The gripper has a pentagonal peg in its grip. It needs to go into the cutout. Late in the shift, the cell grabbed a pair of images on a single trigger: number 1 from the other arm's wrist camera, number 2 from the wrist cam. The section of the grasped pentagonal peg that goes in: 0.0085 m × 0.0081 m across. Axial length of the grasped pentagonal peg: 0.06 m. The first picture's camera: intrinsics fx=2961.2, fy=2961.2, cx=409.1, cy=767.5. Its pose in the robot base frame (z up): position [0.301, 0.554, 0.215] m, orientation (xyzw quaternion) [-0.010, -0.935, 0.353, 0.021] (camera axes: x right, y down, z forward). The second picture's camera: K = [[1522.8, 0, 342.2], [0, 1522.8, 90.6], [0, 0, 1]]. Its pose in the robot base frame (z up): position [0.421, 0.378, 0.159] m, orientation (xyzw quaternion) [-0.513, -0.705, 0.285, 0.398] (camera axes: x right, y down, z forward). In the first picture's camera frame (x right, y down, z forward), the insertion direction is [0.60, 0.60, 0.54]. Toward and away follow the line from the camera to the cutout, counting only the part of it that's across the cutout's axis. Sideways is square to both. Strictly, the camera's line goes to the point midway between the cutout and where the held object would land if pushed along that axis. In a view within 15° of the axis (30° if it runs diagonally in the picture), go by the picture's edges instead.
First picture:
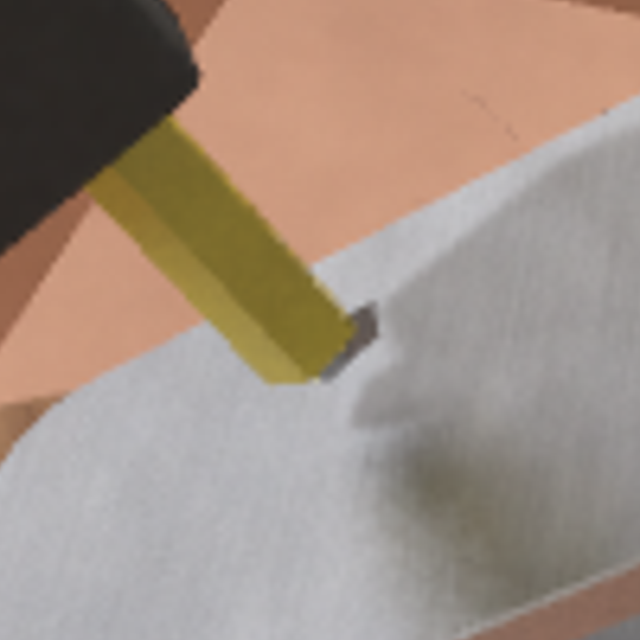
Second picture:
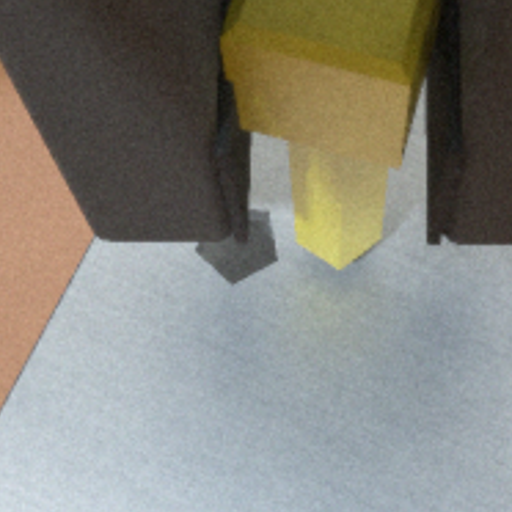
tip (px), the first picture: [314, 350]
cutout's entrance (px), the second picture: [238, 242]
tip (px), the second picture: [337, 227]
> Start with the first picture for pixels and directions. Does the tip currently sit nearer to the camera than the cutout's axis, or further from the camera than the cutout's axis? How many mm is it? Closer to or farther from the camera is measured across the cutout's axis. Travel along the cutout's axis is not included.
nearer, 10.2 mm
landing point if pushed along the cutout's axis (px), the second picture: [337, 243]
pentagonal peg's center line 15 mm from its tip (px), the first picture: [188, 211]
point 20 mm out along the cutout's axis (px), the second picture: [225, 184]
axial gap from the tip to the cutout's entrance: 5.9 mm
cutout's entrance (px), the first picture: [339, 344]
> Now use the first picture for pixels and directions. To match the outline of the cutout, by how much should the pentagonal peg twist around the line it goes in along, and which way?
Clockwise, 10°.
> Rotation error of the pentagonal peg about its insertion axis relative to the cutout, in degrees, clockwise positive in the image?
-10
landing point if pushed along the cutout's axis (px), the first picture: [362, 402]
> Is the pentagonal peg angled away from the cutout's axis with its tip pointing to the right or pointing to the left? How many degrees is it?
0°
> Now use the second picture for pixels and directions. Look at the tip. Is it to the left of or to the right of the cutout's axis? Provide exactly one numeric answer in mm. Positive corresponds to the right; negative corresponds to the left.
10.2
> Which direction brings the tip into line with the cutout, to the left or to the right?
left
